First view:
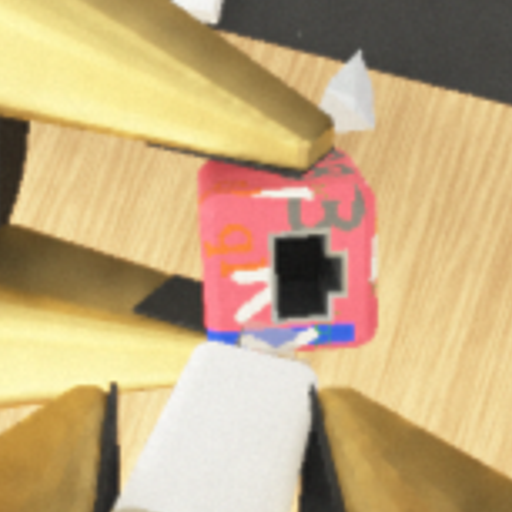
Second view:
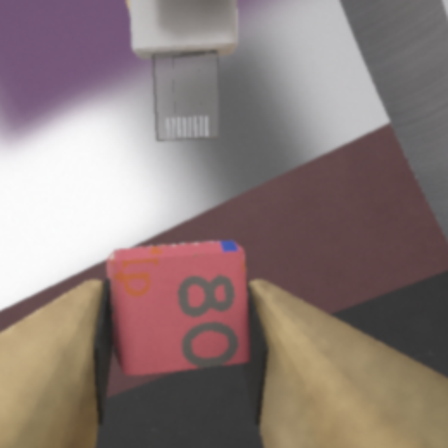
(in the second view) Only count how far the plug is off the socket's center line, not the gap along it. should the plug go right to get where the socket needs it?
no
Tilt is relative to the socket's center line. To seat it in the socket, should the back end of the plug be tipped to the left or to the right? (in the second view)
left
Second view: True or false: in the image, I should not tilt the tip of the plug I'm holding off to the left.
True
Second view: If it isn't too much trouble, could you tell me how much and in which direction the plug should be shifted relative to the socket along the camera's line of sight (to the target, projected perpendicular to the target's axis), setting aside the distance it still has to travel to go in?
5.8 mm away from the camera
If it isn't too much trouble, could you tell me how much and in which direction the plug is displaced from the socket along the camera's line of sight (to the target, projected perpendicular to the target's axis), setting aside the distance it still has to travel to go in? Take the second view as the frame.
5.8 mm toward the camera
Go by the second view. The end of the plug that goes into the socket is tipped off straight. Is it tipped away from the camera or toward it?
away
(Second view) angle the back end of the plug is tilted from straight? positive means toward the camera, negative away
+12°
